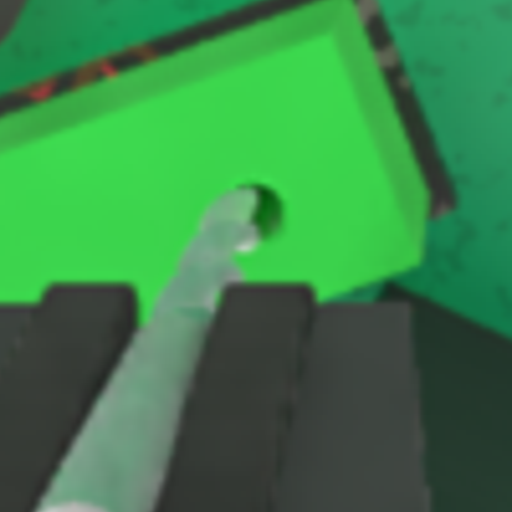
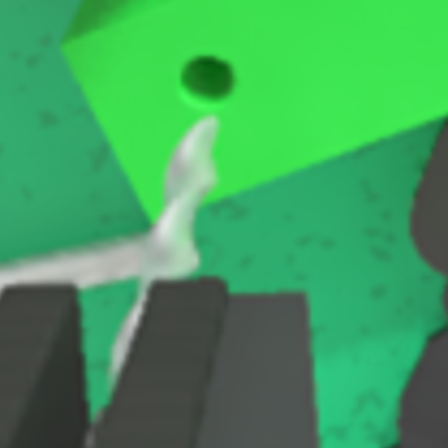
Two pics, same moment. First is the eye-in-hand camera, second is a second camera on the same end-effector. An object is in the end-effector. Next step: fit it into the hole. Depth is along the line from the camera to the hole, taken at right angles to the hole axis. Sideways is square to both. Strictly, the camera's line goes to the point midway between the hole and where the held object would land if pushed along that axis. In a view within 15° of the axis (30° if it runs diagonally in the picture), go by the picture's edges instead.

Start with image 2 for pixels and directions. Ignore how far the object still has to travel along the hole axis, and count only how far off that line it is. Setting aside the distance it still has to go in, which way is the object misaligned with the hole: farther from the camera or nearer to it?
Farther

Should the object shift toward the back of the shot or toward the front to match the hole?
Toward the front

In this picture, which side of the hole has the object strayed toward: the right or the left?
It has strayed toward the right.

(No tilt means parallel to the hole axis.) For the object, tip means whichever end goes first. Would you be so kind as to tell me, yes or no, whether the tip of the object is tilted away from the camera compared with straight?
No
